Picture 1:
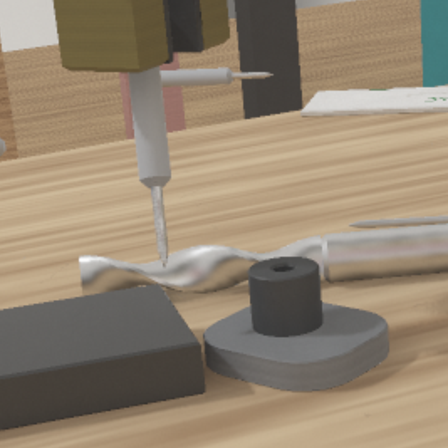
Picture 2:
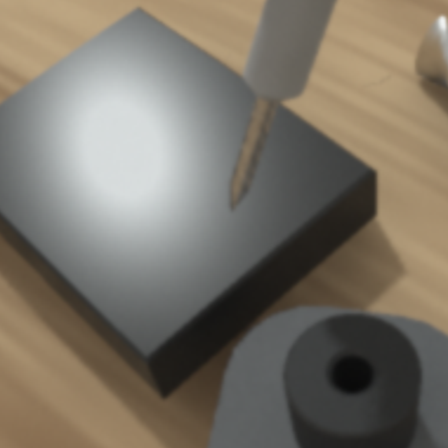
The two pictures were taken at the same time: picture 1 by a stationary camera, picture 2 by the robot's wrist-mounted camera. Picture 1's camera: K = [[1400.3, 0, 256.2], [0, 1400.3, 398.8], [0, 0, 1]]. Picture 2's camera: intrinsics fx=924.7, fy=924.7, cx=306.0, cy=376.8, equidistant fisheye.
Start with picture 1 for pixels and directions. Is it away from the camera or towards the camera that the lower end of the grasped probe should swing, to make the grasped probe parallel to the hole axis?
Away
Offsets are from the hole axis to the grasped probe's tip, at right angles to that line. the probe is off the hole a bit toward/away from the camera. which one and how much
toward, 0.6 mm
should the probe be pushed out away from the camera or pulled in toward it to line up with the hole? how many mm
pushed out away from the camera, 0.6 mm
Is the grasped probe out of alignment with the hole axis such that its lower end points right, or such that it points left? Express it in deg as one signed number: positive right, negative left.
0.7
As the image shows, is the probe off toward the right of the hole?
No
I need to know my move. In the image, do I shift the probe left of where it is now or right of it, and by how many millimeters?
Right of it, 26.5 mm
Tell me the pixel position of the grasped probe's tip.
(164, 267)
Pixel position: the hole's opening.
(283, 267)
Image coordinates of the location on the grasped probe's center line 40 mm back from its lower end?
(146, 90)
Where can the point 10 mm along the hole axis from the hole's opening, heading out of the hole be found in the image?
(279, 224)
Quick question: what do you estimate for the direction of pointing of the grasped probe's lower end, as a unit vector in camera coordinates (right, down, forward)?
[0.11, 0.99, -0.02]
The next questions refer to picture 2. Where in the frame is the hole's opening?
(352, 371)
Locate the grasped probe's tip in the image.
(232, 209)
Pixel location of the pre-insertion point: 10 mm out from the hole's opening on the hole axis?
(350, 330)
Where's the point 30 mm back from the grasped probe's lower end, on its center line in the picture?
(298, 6)
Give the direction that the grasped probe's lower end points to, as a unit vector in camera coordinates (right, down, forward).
[-0.29, 0.62, 0.73]
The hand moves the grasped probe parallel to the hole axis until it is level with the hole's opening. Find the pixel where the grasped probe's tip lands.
(234, 222)
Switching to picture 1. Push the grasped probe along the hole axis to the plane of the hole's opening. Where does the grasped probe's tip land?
(166, 279)
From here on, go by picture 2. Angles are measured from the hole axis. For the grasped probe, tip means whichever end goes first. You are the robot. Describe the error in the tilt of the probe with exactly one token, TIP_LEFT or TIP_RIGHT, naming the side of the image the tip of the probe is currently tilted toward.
TIP_LEFT
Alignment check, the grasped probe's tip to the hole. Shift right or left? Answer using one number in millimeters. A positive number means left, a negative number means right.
-11.5
